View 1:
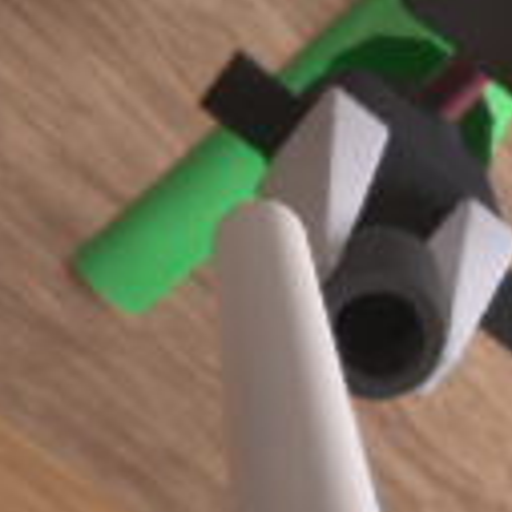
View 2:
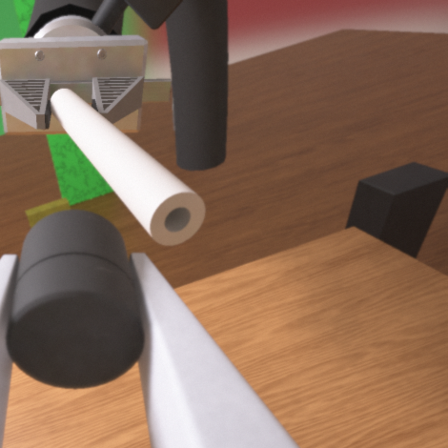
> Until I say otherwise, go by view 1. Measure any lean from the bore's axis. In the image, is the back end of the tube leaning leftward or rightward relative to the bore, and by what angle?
Rightward, 13°

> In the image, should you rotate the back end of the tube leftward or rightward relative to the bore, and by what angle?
Leftward, 13°

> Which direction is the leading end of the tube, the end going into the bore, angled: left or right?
left

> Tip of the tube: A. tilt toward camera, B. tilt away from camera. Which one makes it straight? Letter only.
B

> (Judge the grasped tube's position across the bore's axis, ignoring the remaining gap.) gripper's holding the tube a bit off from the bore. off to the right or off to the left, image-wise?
to the left

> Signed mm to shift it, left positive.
-22.1 mm

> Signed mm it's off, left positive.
22.1 mm

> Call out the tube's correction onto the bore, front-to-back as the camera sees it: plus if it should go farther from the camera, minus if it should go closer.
+13.2 mm

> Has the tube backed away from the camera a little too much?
No
